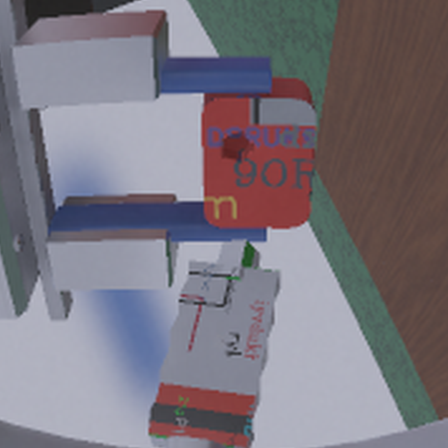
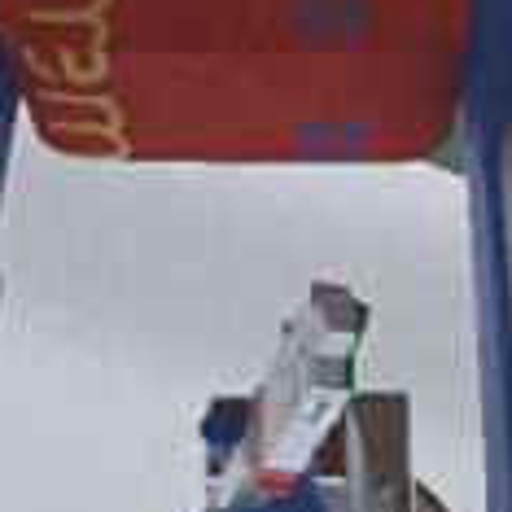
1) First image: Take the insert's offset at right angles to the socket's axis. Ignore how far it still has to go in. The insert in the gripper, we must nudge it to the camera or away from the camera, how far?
Away from the camera, 3.7 mm.
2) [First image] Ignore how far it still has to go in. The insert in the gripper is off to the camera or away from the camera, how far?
To the camera, 3.7 mm.
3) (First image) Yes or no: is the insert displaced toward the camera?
Yes
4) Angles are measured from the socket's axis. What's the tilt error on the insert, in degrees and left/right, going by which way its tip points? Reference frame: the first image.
9° right
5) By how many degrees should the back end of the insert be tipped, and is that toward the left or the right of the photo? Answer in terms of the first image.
9°, toward the right.
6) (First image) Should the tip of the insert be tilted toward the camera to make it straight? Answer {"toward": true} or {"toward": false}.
{"toward": false}
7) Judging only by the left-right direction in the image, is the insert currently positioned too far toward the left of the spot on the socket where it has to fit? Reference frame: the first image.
No
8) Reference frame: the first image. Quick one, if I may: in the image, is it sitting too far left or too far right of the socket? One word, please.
right
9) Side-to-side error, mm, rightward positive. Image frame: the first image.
1.1 mm
